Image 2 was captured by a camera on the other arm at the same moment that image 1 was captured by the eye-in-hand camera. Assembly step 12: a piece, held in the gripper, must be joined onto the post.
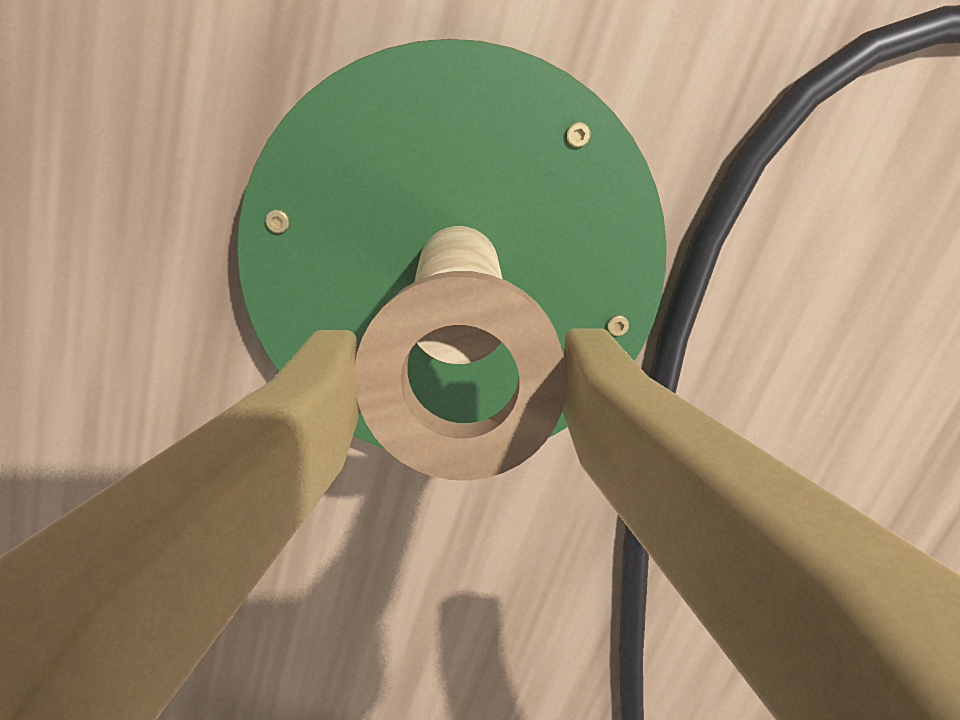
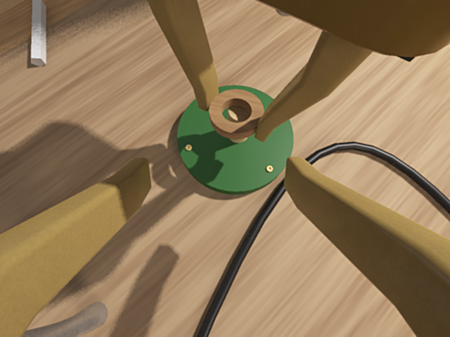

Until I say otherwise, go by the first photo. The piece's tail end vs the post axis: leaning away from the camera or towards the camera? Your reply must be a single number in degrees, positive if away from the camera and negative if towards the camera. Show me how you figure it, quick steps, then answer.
Leading end at [463, 370]
10 mm back along its center line: [458, 389]
If it were straight, that would be at [463, 397]
The difference has a component of 7.0 px towards the camera
At about 6.13 px/mm, that's 7.0 / 6.13 = 1.1 mm
Its tail end leans asin(1.1 / 10) = 6° that way, so its leading end points away from the camera
Answer: -6
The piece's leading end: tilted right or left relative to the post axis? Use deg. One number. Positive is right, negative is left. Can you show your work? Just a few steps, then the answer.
Leading end at [463, 370]
10 mm back along its center line: [458, 389]
If it were straight, that would be at [463, 397]
The difference has a component of 4.9 px left
At about 6.76 px/mm, that's 4.9 / 6.76 = 0.7 mm
Its tail end leans asin(0.7 / 10) = 4° that way, so its leading end points right
Answer: 4
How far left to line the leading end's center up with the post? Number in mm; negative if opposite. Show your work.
Leading end at [463, 370], post at [458, 317]
Gap along the axis ≈ 3.2 mm
Pushed straight on, it lands at [462, 363]
Its miss has a component of 3.7 px right
Scale that way ≈ 6.09 px/mm
Offset = 3.7 / 6.09 = 0.6 mm
Answer: 0.6
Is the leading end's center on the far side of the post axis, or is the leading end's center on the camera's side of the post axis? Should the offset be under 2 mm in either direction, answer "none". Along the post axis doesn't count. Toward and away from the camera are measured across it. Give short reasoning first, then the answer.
The first photo: leading end at [463, 370], post at [458, 317]
The second photo: leading end at [236, 117], post at [241, 109]
Let g be the gap along the axis, d the offset away from the first photo's camera, and s the offset to the right in the first photo
s ≈ 0.6 mm
In the first photo it looks 8.6 mm out along the axis: 0.32 g + 0.95 d - 0.01 s = 8.6
In the second photo it looks -4.9 mm out along the axis: 0.52 g - 0.79 d - 0.33 s = -4.9
Solving: g = 3.1 mm, d = 8.0 mm
Answer: Far side
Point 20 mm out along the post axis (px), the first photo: [458, 364]
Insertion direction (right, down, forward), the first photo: [-0.03, -0.38, 0.93]
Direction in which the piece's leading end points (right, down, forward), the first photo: [0.04, -0.27, 0.96]
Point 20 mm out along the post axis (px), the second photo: [243, 90]
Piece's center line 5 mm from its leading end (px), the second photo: [236, 112]
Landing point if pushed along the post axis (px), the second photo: [235, 119]
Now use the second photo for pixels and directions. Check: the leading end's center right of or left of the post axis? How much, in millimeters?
Left, 2.7 mm
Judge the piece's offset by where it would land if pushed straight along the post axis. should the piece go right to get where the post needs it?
yes
